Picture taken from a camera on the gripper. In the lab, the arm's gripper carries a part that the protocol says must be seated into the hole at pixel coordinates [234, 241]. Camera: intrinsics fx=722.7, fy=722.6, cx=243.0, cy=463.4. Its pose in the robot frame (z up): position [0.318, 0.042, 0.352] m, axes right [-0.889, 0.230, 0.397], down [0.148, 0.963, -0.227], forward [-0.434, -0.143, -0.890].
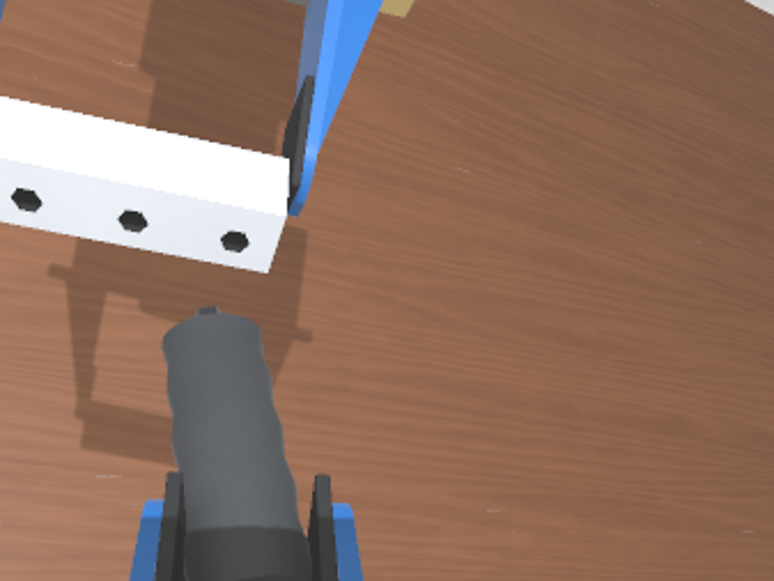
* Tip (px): (208,317)
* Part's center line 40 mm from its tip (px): (240,516)
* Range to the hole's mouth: 14.9 cm
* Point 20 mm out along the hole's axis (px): (227,320)
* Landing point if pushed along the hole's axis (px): (221,201)
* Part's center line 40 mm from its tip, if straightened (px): (183,538)
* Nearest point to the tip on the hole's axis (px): (224,354)

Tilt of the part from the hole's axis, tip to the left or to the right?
Left

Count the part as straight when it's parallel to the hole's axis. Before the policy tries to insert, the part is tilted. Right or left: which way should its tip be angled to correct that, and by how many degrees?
Right, 10.6 degrees

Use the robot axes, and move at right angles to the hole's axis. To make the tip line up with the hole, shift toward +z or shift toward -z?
-z

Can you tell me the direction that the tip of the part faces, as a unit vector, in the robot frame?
[-0.26, -0.87, -0.41]

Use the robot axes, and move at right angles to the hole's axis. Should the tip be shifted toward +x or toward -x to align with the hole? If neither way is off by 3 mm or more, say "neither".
-x

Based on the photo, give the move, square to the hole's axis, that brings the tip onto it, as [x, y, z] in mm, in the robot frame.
[-5.1, 4.0, -7.6]

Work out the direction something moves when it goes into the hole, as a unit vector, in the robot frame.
[-0.40, -0.89, -0.21]

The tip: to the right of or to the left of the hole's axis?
Left

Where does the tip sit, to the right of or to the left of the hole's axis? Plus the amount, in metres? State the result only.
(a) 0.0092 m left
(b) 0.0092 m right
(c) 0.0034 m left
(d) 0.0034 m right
c

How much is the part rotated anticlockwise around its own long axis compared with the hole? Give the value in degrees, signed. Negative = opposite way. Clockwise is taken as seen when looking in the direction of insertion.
12.8

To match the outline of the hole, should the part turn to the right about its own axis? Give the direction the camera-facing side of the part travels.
Yes

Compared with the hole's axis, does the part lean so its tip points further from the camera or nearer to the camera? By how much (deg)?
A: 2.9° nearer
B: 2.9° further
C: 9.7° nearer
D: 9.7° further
D

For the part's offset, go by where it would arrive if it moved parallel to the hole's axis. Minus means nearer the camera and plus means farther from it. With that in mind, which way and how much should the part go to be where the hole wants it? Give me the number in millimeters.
+9.4 mm

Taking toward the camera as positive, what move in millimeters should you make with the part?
-9.4 mm
